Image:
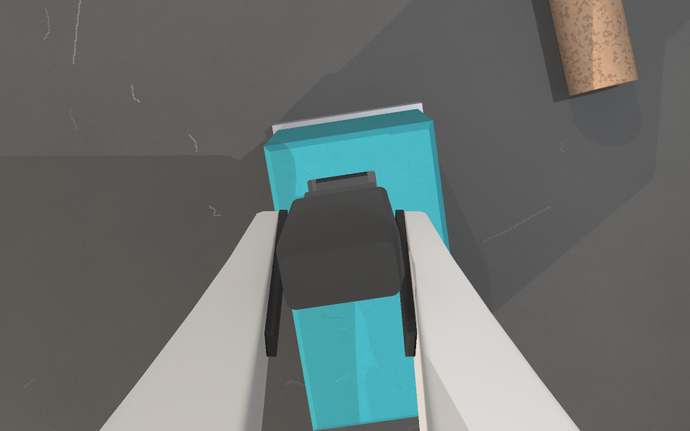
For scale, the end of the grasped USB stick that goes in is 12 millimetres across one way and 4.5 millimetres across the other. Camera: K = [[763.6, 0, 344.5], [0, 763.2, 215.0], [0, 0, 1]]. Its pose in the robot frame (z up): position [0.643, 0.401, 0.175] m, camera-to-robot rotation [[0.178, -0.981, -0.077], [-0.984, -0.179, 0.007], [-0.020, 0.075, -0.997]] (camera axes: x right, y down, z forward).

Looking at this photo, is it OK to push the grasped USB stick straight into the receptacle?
Yes. It's lined up and straight, so push it straight in.
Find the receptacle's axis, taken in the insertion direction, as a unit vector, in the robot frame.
[0.13, 0.04, -0.99]
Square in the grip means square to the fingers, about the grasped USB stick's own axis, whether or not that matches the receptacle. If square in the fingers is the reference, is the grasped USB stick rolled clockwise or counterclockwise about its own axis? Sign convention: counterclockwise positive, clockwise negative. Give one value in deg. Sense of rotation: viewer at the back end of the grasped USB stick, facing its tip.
9
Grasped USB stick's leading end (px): (341, 199)
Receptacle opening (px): (342, 188)
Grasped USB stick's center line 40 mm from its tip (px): (340, 264)
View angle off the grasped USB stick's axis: 11°
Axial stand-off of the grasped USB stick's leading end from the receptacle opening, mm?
Hard to tell when looking along the axis: about 3 to 18 mm. A side view would help.
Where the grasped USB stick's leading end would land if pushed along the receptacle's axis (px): (342, 189)
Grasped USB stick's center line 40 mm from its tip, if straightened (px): (340, 264)
